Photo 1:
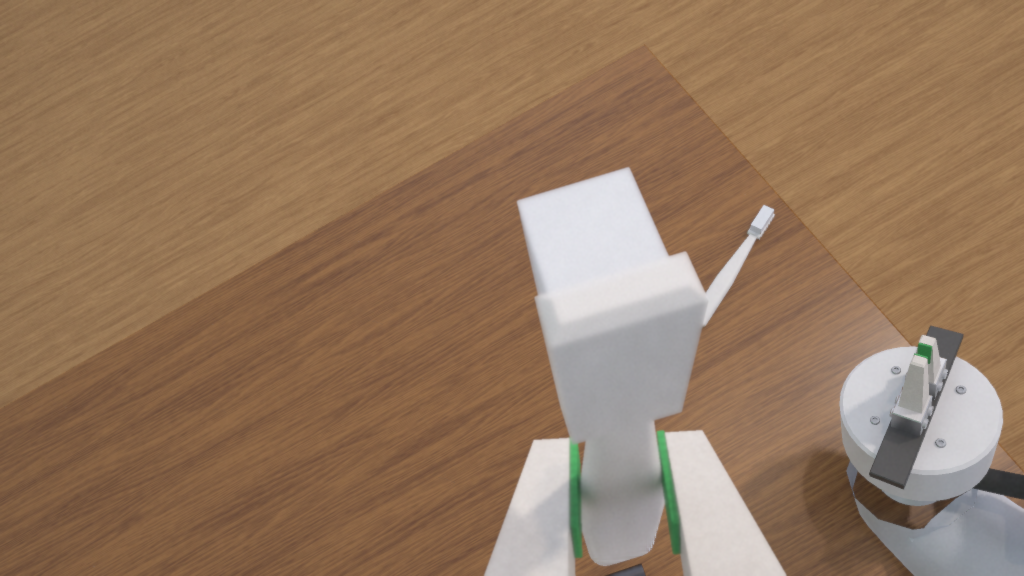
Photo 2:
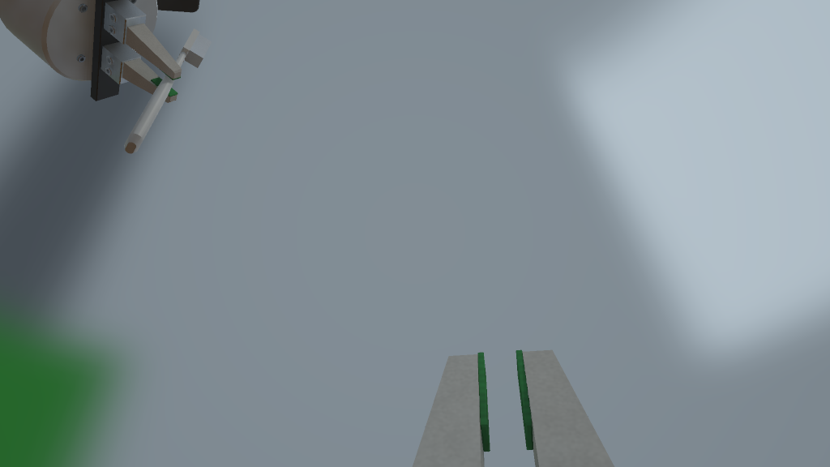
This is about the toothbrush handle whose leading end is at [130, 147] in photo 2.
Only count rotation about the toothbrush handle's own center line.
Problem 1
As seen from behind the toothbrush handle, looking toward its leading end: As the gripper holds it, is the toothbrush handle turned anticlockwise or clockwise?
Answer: Anticlockwise

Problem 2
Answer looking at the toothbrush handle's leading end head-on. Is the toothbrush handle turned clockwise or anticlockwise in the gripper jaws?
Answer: Clockwise

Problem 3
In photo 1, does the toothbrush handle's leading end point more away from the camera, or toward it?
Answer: Away

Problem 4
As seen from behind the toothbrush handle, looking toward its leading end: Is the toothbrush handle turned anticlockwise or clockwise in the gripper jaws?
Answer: Anticlockwise

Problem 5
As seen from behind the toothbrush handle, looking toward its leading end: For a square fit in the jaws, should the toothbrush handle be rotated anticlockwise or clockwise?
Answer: Clockwise
